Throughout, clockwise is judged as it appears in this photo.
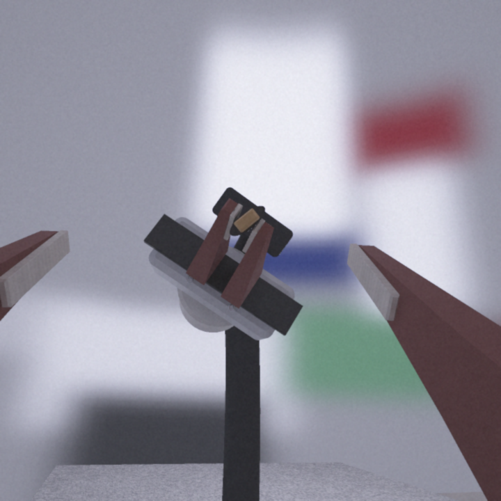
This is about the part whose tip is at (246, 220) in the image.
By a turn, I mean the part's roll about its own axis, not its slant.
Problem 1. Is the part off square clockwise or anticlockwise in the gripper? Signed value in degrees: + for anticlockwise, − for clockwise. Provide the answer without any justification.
-18
